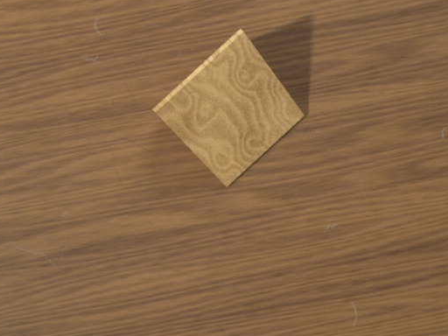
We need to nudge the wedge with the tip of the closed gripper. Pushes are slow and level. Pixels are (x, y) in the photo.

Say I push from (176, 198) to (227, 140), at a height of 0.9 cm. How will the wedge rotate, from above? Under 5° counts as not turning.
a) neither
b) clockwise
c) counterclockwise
c
